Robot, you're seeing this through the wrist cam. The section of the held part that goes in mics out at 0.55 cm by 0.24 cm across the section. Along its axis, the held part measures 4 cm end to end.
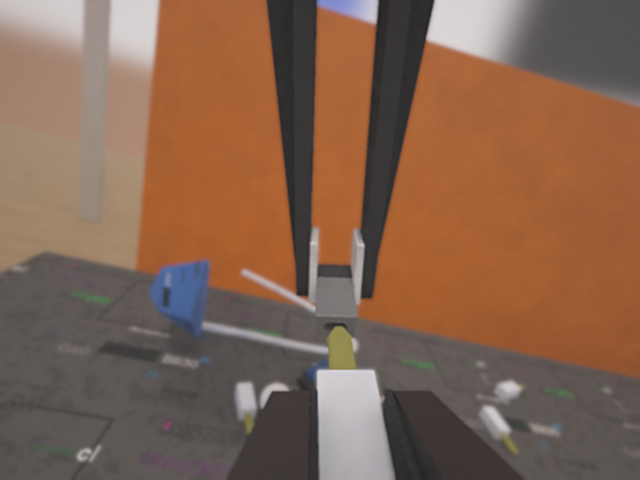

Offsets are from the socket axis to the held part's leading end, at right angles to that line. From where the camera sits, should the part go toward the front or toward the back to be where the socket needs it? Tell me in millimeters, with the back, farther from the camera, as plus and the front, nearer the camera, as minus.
+4.2 mm

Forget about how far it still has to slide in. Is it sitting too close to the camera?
Yes

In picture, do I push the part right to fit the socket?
No

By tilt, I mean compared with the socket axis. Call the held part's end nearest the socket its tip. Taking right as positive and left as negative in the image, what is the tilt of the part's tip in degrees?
-2°

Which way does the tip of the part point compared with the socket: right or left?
Left
